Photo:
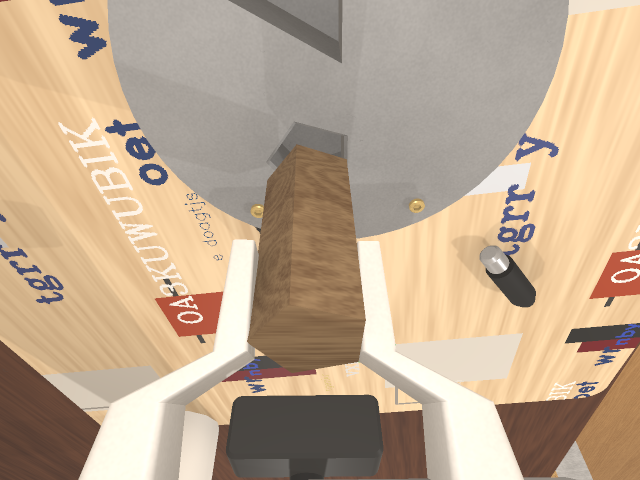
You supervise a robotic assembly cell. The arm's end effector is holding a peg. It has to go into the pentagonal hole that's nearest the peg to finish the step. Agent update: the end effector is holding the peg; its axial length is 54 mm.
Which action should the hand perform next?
Roll the peg 3 degrees counterclockwise, as seen from its tail end. Then guide it straight in.

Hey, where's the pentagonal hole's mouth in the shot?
(310, 160)

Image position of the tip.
(310, 180)

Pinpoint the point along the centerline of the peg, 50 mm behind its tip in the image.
(310, 326)

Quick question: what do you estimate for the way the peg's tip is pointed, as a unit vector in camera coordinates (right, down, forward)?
[-0.02, -0.68, 0.73]

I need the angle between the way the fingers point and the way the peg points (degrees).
23 degrees

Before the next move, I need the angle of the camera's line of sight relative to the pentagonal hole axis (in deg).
32 degrees

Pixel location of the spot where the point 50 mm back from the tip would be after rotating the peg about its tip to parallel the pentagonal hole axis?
(310, 326)

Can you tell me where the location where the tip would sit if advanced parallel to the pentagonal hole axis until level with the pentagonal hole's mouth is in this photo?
(310, 160)

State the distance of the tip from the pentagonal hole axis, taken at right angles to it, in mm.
0 mm
